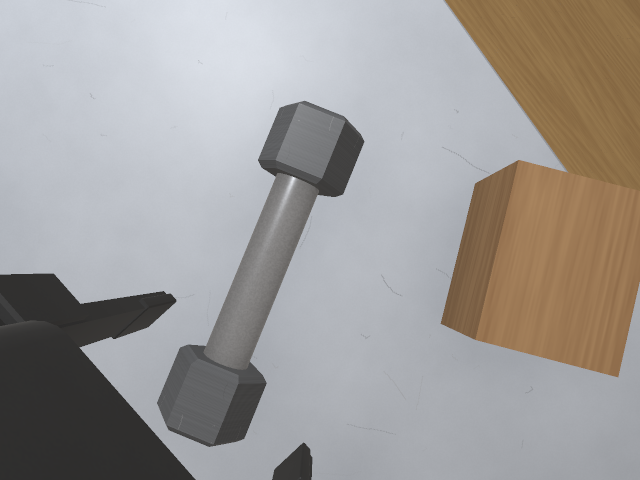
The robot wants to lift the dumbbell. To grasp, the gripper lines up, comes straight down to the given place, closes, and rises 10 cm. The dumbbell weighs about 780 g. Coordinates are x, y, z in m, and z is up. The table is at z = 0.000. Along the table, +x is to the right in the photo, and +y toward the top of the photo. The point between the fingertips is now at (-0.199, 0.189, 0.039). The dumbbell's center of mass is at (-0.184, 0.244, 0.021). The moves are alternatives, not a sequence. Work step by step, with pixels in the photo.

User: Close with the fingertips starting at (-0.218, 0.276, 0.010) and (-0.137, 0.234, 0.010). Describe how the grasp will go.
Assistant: Open fingertips: (202, 211) and (350, 286)
Their height above the table: 0.010 m
Way in: clear.
The fingers overlap it by 0.023 m from their tips.
Width at the pads: 0.025 m
Once gripped, the pads press on it head-on.
Weight: about 780 g
Center of mass: (262, 270), 0.013 m horizontally from the middle of where it's gripped
The pads can hold that.
Answer: It's held firmly, and lifts cleanly.

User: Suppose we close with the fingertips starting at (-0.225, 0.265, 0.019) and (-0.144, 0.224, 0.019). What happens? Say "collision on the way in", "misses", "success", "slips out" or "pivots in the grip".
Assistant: Open fingertips: (185, 229) and (338, 308)
Their height above the table: 0.019 m
Way in: clear.
The fingers overlap it by 0.014 m from their tips.
Width at the pads: 0.025 m
Once gripped, the pads press on it about 5° from head-on.
Weight: about 780 g
Center of mass: (262, 270), 0.001 m horizontally from the middle of where it's gripped
The pads can hold that.
Answer: success
